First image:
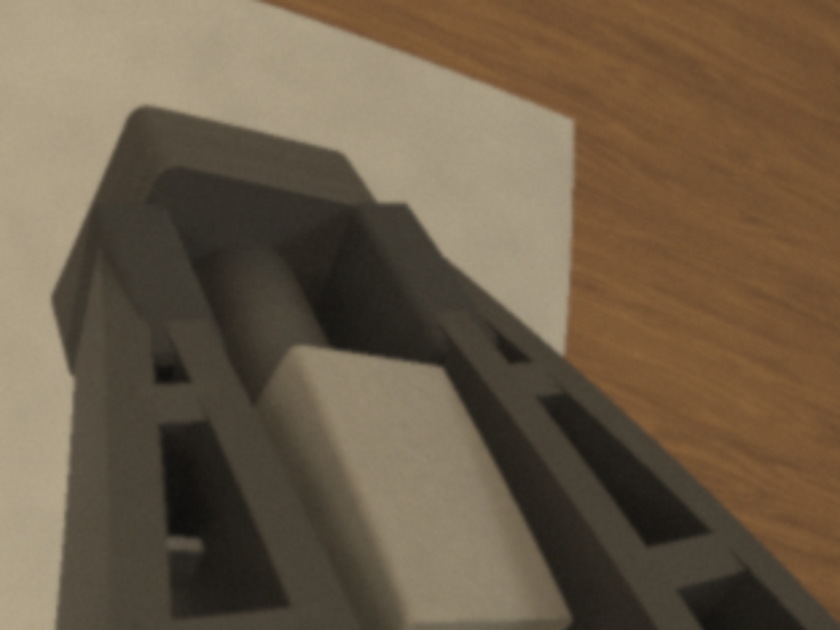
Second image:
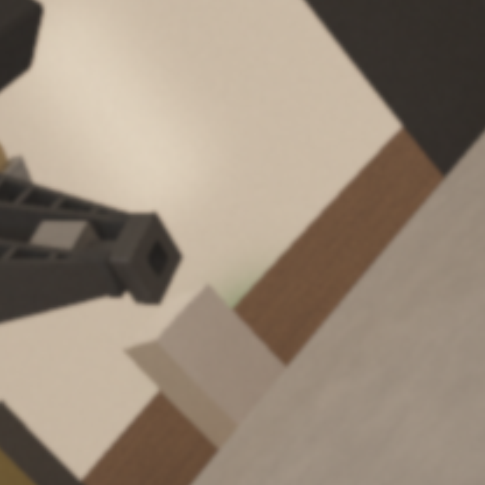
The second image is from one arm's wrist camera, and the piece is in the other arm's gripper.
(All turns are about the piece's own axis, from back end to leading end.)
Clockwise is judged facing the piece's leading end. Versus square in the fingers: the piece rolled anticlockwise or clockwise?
Anticlockwise
